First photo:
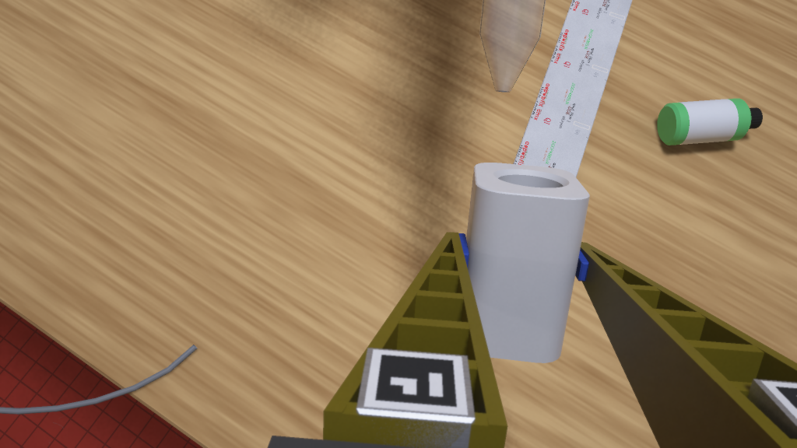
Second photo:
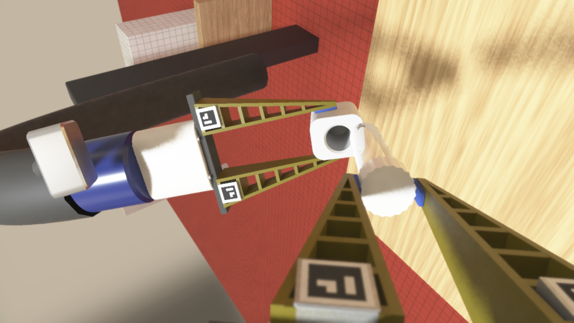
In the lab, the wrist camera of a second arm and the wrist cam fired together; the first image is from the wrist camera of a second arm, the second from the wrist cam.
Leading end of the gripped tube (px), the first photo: x=502, y=91
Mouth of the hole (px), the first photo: x=530, y=177
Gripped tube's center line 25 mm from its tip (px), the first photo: x=512, y=10
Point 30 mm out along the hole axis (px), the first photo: x=545, y=80
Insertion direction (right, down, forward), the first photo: [-0.06, 0.94, 0.32]
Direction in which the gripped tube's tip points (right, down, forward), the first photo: [-0.06, 0.94, 0.33]
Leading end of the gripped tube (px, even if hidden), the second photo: x=362, y=130
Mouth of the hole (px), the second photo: x=339, y=138
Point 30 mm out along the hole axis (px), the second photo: x=341, y=150
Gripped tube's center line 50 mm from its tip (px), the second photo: x=371, y=152
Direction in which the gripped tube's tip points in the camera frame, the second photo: [0.08, -0.32, 0.94]
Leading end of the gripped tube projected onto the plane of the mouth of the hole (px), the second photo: x=358, y=122
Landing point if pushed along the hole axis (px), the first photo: x=493, y=164
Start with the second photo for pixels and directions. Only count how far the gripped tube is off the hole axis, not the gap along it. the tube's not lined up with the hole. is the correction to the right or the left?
to the left
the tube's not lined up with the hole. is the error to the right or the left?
to the right
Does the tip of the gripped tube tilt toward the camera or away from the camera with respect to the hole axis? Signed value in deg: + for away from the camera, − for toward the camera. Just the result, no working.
0
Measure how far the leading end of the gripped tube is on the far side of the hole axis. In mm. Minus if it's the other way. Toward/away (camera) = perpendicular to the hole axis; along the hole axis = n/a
-7.9
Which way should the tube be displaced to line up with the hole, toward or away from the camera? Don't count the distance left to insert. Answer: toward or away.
away
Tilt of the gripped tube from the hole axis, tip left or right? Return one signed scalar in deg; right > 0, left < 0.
0
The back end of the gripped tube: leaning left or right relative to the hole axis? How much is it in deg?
0 degrees
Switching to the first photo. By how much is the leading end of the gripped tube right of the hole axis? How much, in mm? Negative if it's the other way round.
-12.5
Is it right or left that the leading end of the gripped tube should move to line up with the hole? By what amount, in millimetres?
Right, 12.5 mm
